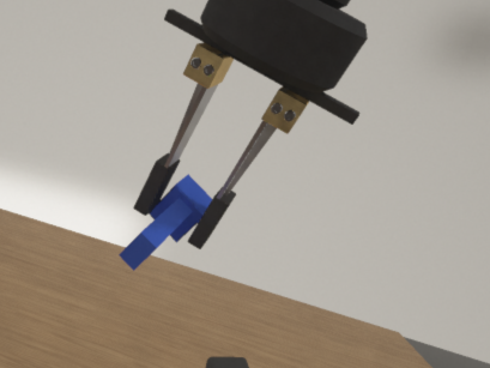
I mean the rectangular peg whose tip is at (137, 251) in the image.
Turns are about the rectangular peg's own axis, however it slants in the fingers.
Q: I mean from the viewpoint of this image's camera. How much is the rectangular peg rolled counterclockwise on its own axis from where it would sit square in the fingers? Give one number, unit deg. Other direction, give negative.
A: -15

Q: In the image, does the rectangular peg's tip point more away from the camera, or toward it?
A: toward

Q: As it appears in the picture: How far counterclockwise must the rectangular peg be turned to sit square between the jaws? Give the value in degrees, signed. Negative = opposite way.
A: 15
